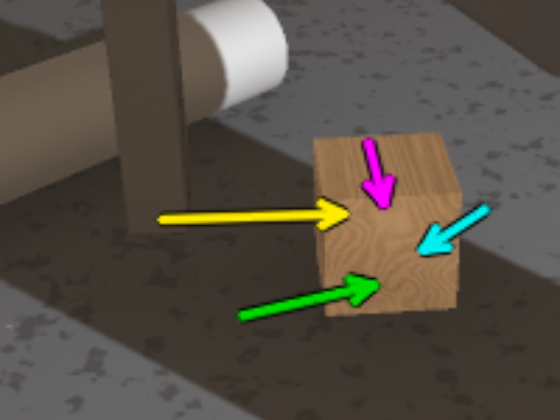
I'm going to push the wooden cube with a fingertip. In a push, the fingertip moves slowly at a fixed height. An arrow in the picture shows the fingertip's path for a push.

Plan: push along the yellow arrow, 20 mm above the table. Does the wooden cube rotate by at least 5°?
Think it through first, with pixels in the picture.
The push goes from [162, 219] to [343, 213].
In the picture, it goes mostly right.
The center of mass is at [383, 222]. Projected to the push's height, it's at [384, 212].
The push's line passes through the center of mass.
Pushing right, through the center of mass, slides it with almost no turn.
Answer: No.
